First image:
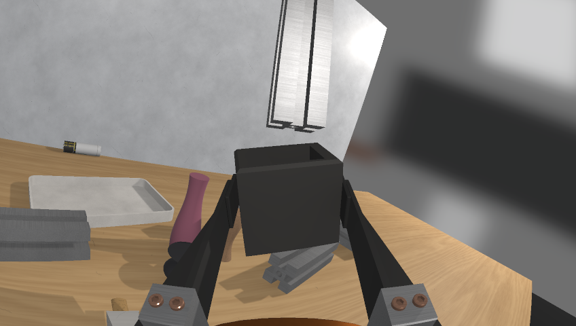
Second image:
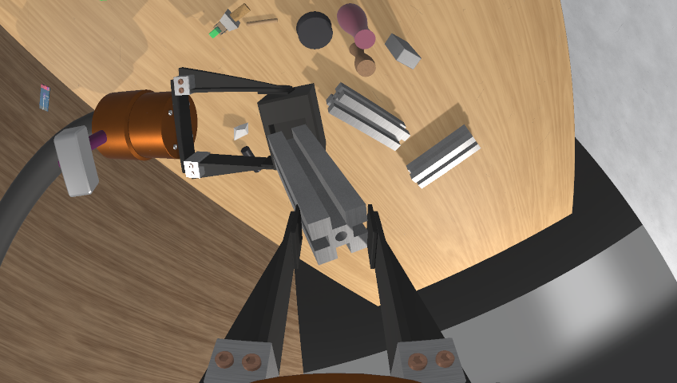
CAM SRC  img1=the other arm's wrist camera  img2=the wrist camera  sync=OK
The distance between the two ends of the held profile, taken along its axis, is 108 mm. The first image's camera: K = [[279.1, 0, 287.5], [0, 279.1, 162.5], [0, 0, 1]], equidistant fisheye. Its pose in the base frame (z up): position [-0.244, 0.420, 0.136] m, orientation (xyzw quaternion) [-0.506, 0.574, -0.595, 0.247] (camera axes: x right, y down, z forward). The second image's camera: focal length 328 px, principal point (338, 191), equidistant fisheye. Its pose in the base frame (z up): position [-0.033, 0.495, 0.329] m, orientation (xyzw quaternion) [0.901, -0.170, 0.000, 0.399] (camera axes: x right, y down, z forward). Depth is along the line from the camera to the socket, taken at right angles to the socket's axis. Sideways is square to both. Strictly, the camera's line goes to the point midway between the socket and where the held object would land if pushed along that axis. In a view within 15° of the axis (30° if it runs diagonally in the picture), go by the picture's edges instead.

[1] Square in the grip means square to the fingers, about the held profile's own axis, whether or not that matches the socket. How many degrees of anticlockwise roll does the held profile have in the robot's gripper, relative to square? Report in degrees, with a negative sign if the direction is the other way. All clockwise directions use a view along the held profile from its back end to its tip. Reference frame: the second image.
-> 8

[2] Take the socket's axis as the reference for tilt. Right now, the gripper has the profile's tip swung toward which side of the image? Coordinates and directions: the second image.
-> Left

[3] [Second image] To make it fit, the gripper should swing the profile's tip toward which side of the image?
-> Right

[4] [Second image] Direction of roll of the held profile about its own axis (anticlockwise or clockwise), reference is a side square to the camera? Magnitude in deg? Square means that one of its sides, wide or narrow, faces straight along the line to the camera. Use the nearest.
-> 14° clockwise

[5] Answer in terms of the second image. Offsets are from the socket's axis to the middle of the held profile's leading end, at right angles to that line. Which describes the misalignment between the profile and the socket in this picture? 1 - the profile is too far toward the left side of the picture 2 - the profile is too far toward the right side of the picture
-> 2

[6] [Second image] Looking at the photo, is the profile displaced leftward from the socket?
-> No

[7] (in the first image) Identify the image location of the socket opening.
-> (292, 153)

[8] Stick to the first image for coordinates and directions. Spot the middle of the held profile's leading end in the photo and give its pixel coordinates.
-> (293, 127)

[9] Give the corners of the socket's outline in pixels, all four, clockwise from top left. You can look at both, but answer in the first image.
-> (264, 149), (309, 145), (324, 158), (271, 163)

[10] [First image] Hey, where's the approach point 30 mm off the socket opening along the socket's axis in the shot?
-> (291, 104)

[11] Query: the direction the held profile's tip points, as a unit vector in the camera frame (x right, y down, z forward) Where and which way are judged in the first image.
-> [-0.10, 0.99, -0.03]

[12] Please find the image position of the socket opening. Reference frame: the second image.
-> (290, 139)

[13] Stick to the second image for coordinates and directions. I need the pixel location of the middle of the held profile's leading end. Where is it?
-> (290, 146)

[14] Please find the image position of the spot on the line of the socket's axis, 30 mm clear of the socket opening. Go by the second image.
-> (285, 151)

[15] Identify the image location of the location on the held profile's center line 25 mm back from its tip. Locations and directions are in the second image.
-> (298, 161)

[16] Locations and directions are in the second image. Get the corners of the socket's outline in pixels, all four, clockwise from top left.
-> (268, 125), (305, 117), (312, 153), (277, 160)

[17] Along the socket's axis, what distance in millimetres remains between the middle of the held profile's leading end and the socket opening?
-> 16.1 mm

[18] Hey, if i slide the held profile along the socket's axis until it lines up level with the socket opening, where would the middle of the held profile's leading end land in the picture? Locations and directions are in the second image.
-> (292, 140)

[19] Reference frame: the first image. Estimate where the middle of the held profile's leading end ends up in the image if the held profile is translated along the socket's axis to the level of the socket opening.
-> (294, 152)
